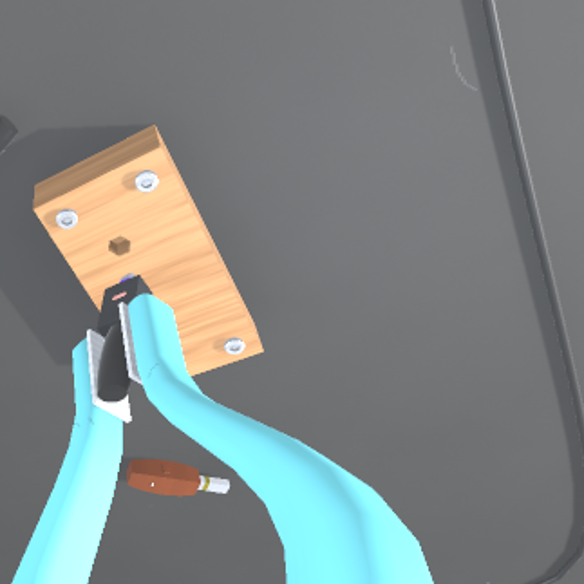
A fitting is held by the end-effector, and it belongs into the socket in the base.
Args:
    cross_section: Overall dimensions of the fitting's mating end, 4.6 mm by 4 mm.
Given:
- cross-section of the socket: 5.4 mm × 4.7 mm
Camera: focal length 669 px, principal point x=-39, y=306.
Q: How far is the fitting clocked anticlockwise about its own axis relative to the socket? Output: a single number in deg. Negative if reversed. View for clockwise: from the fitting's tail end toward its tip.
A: +6
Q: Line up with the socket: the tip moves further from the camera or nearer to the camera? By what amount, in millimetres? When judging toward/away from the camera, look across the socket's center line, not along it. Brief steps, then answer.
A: Tip at x=130, y=276, socket at x=119, y=246
Gap along the axis ≈ 8.0 mm
Pushed straight in, it lands at x=128, y=256
Its miss has a component of 10.8 px further from the camera
Scale that way ≈ 3.64 px/mm
Offset = 10.8 / 3.64 = 3.0 mm
Answer: nearer, 3.0 mm
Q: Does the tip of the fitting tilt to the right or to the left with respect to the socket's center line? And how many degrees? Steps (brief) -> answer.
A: Tip at x=130, y=276
30 mm back along its center line: x=116, y=368
If it were straight, that would be at x=143, y=371
The difference has a component of 26.8 px to the left
At about 5.54 px/mm, that's 26.8 / 5.54 = 4.8 mm
Its tail end leans asin(4.8 / 30) = 9° that way, so its tip points to the right
Answer: right, 9°
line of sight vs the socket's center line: 34°
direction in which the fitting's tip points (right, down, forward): [0.28, -0.60, 0.75]
